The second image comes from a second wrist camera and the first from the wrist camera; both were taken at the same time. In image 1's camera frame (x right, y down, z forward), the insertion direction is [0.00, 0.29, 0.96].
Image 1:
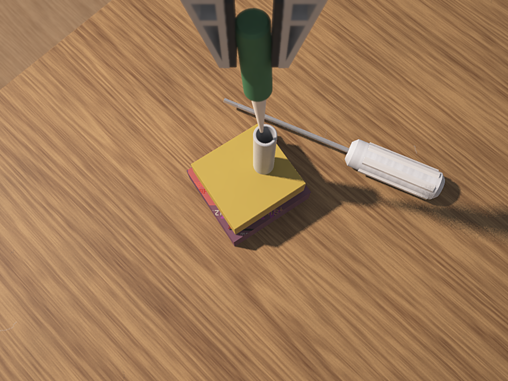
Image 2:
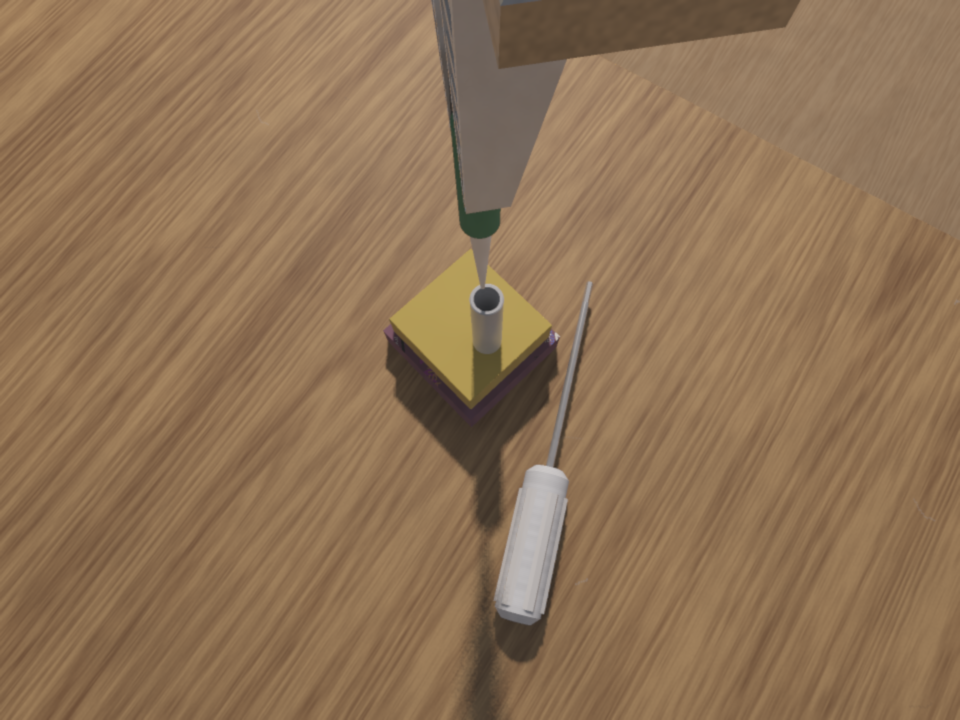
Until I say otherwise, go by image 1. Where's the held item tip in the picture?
(261, 131)
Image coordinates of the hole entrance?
(265, 134)
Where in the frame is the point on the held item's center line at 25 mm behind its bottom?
(259, 106)
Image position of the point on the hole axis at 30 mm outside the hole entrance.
(266, 105)
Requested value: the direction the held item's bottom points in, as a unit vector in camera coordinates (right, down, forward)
[0.05, 0.29, 0.96]
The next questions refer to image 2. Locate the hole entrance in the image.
(486, 299)
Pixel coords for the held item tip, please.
(482, 287)
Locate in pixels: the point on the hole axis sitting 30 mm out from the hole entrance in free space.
(486, 259)
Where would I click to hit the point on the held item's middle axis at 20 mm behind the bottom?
(481, 257)
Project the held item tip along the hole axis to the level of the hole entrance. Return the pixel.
(482, 294)
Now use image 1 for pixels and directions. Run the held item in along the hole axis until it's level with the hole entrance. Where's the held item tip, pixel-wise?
(261, 136)
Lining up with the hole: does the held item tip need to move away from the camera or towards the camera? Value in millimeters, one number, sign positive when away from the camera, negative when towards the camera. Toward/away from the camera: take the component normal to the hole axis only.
1
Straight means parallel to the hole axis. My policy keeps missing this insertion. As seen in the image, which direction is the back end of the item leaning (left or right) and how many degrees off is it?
Left, 3 degrees
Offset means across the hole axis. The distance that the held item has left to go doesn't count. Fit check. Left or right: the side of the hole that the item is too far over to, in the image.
Left
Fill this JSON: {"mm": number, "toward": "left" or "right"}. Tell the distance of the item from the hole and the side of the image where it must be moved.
{"mm": 2, "toward": "right"}
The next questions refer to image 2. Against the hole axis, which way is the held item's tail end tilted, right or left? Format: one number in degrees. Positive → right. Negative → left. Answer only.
0
